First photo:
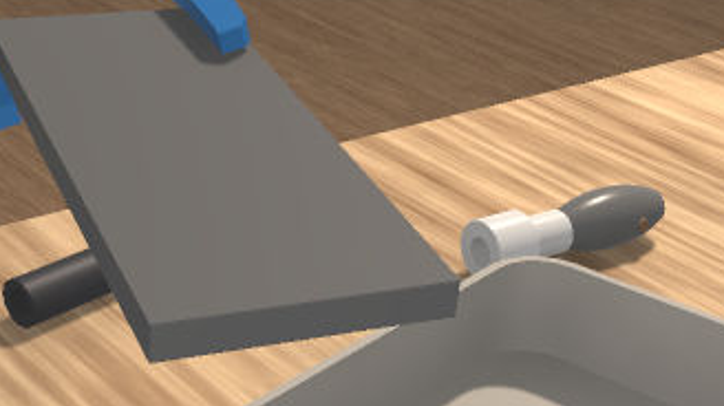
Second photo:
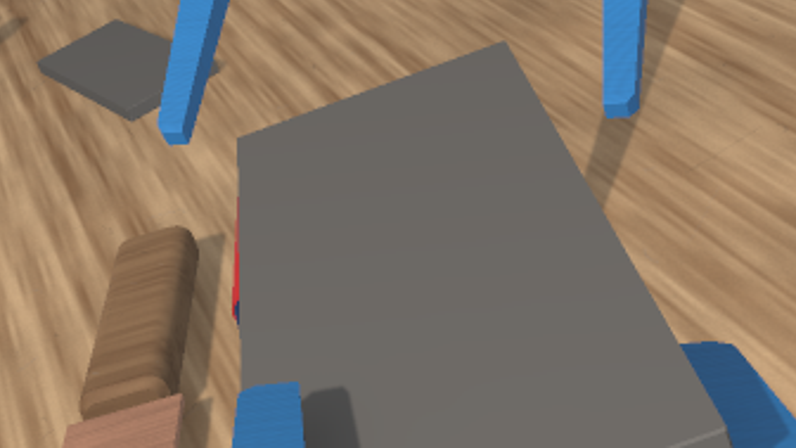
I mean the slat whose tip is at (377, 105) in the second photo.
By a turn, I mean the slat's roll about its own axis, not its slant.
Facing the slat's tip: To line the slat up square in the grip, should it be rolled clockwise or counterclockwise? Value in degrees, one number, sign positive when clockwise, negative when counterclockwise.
-15
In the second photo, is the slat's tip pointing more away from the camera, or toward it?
away
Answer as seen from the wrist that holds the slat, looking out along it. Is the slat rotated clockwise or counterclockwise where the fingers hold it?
counterclockwise
